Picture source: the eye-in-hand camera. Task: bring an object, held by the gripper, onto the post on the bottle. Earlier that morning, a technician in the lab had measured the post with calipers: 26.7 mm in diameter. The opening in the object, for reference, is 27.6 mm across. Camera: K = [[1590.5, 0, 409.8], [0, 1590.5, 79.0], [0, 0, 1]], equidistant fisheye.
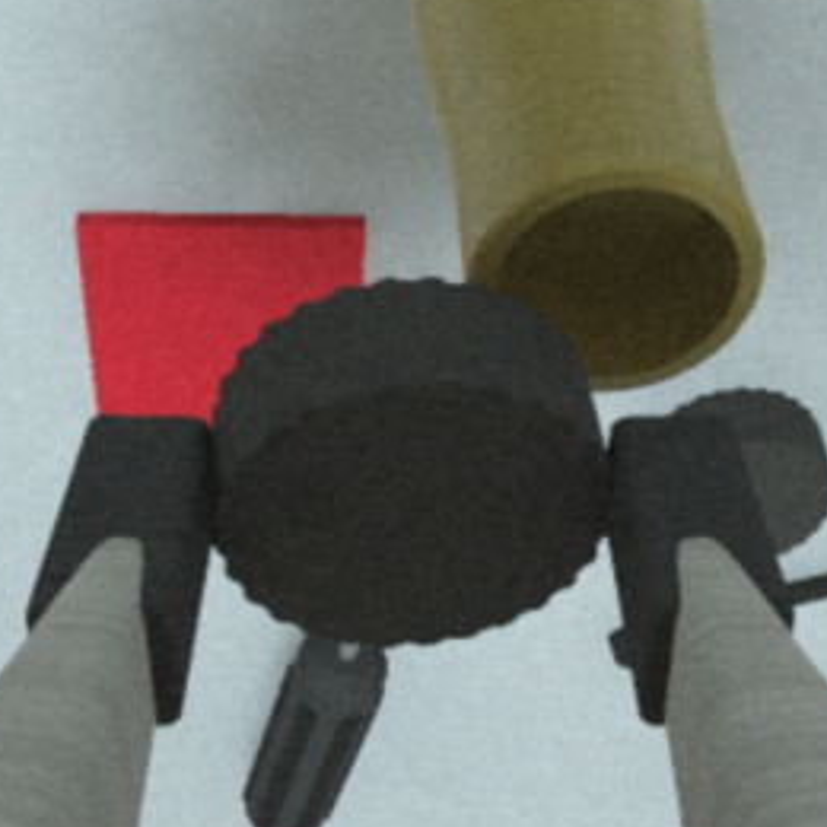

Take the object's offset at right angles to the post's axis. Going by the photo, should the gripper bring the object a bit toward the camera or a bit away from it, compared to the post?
A bit toward the camera, 8.0 mm.

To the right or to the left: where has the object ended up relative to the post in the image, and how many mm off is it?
To the left, 20.2 mm

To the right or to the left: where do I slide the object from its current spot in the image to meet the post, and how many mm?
To the right, 20.2 mm

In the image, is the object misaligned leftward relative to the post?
Yes

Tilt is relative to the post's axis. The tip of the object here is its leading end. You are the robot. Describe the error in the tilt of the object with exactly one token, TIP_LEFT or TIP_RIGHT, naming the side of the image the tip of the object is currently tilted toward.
TIP_LEFT

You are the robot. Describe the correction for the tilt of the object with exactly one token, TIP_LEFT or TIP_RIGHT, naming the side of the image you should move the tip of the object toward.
TIP_RIGHT

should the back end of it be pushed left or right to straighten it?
left
